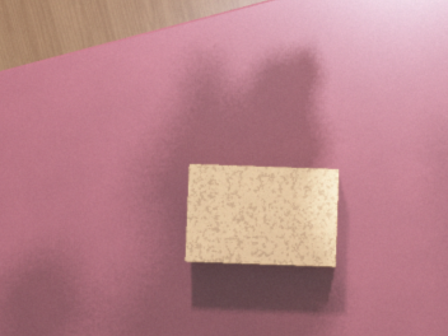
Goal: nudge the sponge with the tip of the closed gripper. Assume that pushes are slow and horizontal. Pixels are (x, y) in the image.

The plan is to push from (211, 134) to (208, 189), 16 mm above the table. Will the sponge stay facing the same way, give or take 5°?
No.
